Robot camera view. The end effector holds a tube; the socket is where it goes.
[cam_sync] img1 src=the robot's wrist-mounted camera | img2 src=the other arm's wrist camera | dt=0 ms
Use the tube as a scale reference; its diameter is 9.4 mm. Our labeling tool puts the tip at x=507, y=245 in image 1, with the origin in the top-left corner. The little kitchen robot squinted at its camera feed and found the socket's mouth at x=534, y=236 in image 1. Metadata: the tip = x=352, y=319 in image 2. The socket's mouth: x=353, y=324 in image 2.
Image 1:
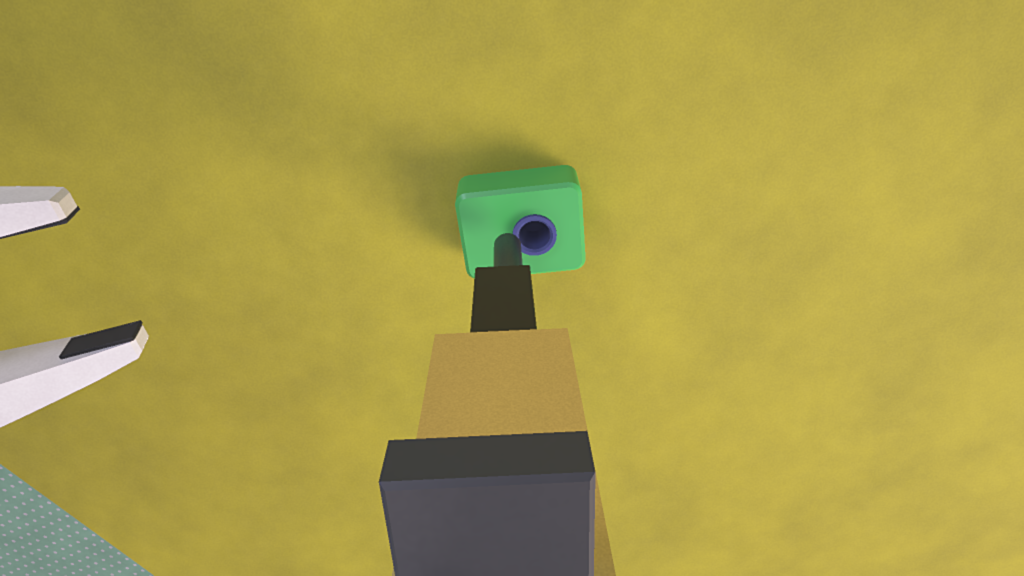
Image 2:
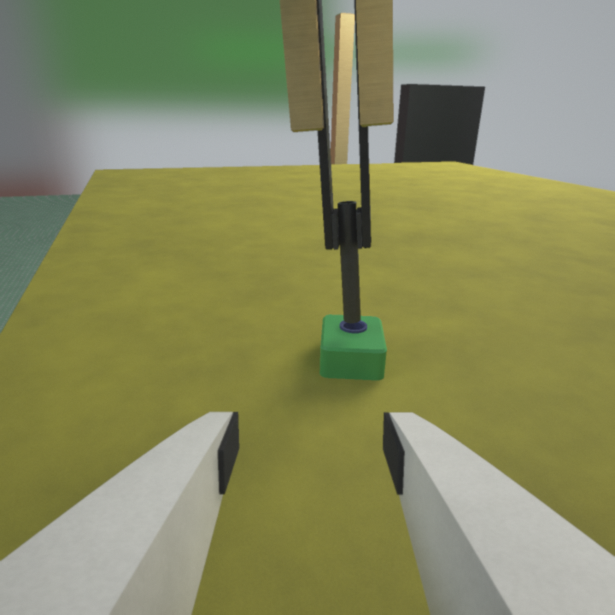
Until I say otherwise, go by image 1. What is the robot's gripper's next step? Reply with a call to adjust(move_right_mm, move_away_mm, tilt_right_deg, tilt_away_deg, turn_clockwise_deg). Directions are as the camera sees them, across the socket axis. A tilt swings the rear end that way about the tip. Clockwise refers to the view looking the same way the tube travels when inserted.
adjust(9.6, 0.8, -1, 6, 0)
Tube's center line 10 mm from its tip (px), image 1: x=507, y=257
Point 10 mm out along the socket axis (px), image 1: x=535, y=249
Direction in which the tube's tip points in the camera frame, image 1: [-0.02, -0.44, 0.90]
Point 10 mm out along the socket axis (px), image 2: x=354, y=308
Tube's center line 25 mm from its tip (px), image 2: x=350, y=275
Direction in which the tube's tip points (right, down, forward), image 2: [0.08, 0.92, 0.37]
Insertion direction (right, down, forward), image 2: [-0.02, 0.92, 0.40]
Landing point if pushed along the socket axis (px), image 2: x=351, y=332
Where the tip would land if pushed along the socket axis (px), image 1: x=507, y=235
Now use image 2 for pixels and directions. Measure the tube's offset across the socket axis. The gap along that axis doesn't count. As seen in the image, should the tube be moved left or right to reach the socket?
Right
